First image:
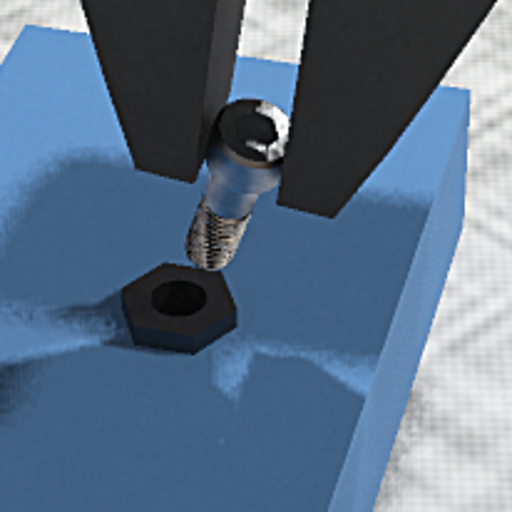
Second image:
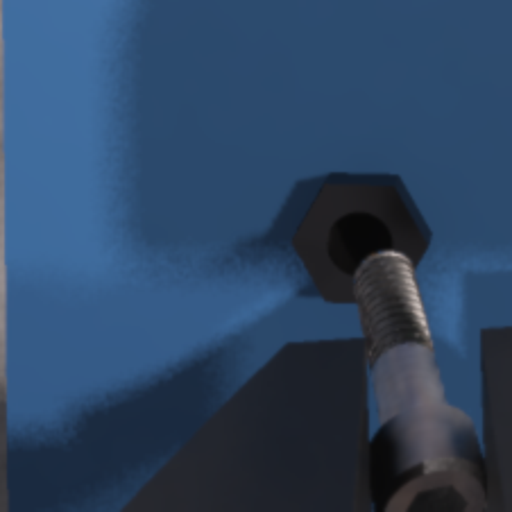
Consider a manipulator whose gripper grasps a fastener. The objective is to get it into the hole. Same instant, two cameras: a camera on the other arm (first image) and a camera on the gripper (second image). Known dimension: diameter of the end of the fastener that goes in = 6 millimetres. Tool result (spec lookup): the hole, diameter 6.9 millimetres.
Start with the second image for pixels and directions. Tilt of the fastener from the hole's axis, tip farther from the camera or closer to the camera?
Closer
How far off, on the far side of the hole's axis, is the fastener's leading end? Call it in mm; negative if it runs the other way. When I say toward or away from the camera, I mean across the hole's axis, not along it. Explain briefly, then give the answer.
The second image: tip at [383, 275], hole at [359, 244]
The first image: tip at [208, 249], hole at [178, 298]
Let g be the gap along the axis, d the offset away from the second image's camera, and s the offset to the right in the second image
s ≈ 3.2 mm
In the second image it looks 1.8 mm out along the axis: 0.45 g + 0.89 d - 0.02 s = 1.8
In the first image it looks 5.5 mm out along the axis: 0.78 g - 0.51 d - 0.36 s = 5.5
Solving: g = 7.4 mm, d = -1.7 mm
Answer: -1.7
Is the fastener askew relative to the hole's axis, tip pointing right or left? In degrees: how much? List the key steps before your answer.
Tip at [383, 275]
20 mm back along its center line: [422, 453]
If it were straight, that would be at [346, 397]
The difference has a component of 91.4 px right
At about 12.36 px/mm, that's 91.4 / 12.36 = 7.4 mm
Its rear end leans asin(7.4 / 20) = 22° that way, so its tip points left
Answer: Left, 22°
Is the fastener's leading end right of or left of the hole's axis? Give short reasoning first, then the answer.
Tip at [383, 275], hole at [359, 244]
Gap along the axis ≈ 7.5 mm
Pushed straight in, it lands at [394, 239]
Its miss has a component of 31.1 px right
Scale that way ≈ 9.79 px/mm
Offset = 31.1 / 9.79 = 3.2 mm
Answer: Right
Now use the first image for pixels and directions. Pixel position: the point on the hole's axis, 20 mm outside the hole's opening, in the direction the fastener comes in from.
[175, 160]
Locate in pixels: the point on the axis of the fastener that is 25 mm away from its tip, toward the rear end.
[255, 131]
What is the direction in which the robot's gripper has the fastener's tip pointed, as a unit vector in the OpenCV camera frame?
[-0.21, 0.60, 0.78]
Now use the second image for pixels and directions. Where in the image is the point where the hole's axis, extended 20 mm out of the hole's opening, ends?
[320, 352]
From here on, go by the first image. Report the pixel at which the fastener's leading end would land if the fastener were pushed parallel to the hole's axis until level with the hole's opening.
[209, 299]
